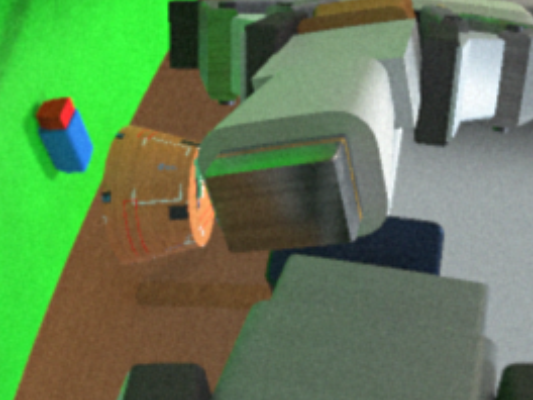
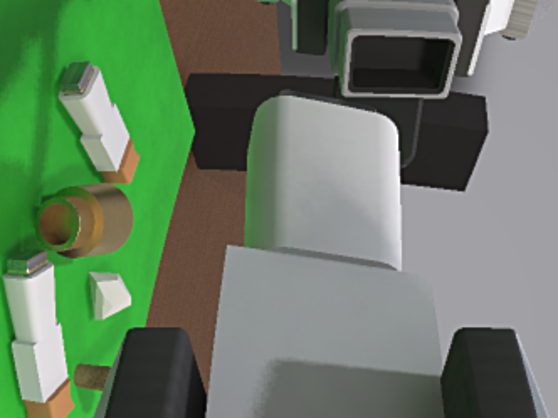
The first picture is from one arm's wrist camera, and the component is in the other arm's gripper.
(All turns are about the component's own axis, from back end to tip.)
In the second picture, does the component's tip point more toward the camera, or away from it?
away
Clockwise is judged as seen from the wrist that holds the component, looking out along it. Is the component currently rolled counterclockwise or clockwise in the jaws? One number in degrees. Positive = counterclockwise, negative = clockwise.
-13
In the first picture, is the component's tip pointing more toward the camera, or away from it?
toward
